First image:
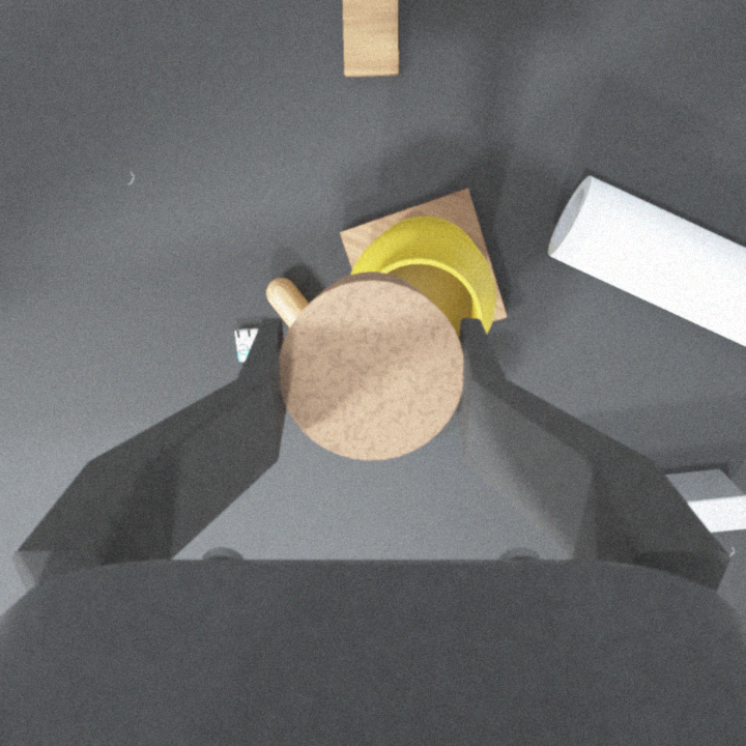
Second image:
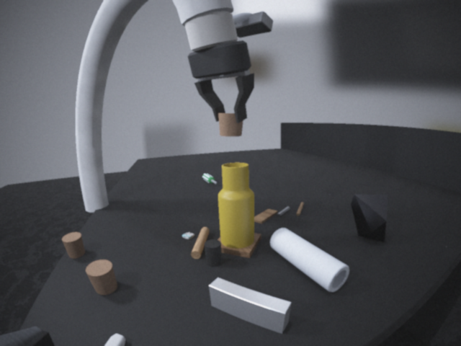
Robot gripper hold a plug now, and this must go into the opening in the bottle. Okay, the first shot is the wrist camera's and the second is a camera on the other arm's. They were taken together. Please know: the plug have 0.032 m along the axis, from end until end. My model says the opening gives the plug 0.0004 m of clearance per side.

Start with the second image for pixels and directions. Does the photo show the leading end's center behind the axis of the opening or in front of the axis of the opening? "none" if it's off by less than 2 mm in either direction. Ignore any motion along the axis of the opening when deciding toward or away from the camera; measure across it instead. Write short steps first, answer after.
Leading end at (230, 135), opening at (235, 164)
Gap along the axis ≈ 41.5 mm
Pushed straight in, it lands at (231, 163)
Its miss has a component of 1.2 px away from the viewer
Scale that way ≈ 0.12 px/mm
Offset = 1.2 / 0.12 = 10.0 mm
Final answer: behind
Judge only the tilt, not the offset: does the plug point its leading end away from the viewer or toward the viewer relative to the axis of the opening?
away
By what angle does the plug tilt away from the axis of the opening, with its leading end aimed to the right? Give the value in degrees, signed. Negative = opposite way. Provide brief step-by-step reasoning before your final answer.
Leading end at (230, 135)
30 mm back along its center line: (231, 114)
If it were straight, that would be at (230, 114)
The difference has a component of 1.1 px to the right
At about 0.71 px/mm, that's 1.1 / 0.71 = 1.5 mm
Its back end leans asin(1.5 / 30) = 3° that way, so its leading end points to the left
Final answer: -3
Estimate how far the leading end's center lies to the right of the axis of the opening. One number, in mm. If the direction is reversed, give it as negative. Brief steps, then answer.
Leading end at (230, 135), opening at (235, 164)
Gap along the axis ≈ 41.5 mm
Pushed straight in, it lands at (231, 163)
Its miss has a component of 3.5 px to the left
Scale that way ≈ 0.7 px/mm
Offset = 3.5 / 0.7 = 5.0 mm
Final answer: -5.0
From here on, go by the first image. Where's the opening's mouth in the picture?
(418, 323)
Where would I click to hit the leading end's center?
(371, 337)
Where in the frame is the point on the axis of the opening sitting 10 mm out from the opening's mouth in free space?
(417, 329)
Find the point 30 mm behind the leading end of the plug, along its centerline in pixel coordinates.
(371, 371)
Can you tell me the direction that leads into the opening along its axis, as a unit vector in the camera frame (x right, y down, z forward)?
[0.08, -0.25, 0.97]
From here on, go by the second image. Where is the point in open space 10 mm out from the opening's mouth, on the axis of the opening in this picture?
(235, 157)
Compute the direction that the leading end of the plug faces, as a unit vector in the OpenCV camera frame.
[-0.03, 0.96, 0.28]
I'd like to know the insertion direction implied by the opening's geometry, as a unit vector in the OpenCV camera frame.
[0.03, 0.98, 0.22]
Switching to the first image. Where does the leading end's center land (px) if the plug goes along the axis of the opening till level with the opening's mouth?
(383, 308)
